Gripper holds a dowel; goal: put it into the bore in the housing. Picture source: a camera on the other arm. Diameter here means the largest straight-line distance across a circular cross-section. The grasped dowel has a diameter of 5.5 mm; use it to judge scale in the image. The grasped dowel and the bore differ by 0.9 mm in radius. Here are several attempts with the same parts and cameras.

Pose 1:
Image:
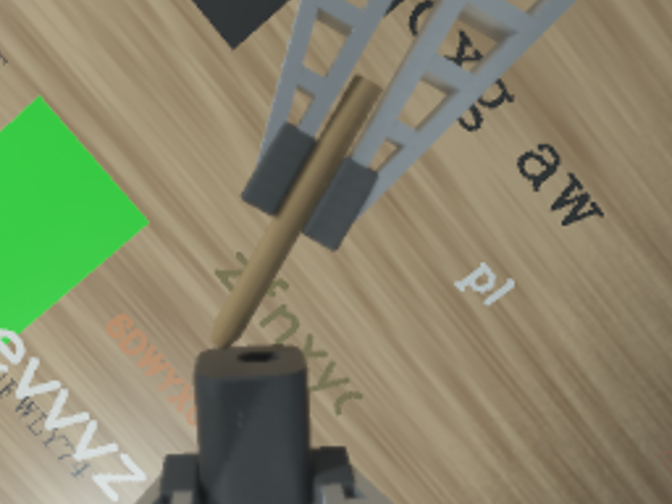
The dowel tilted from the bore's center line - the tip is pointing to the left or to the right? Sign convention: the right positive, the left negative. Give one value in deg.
-33
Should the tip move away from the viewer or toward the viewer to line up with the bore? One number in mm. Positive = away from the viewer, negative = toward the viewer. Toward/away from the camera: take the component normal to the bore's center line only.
-0.2
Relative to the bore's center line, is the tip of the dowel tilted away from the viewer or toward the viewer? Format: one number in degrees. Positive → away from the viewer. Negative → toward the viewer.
-2
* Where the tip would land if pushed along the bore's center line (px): [219, 358]
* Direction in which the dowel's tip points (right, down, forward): [-0.49, 0.86, 0.14]

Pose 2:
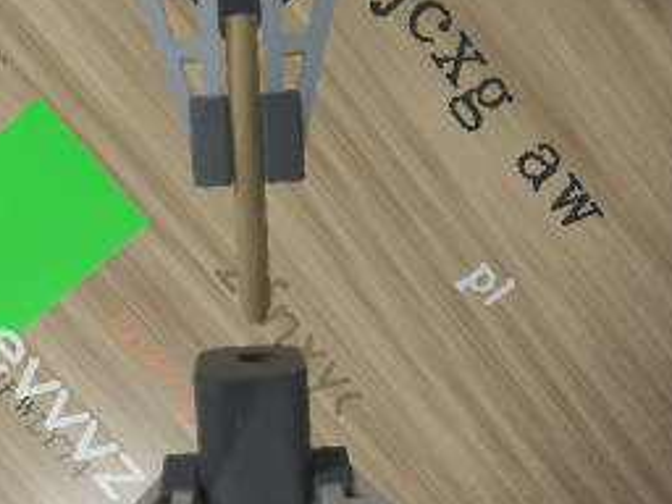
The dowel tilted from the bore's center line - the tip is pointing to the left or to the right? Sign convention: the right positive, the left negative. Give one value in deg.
0
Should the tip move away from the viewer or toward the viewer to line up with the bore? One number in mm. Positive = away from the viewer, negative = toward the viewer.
-0.7
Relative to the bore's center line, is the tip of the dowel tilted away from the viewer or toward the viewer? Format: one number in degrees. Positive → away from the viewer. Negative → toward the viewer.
0
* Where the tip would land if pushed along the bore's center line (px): [258, 355]
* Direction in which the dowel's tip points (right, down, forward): [0.06, 0.98, 0.18]
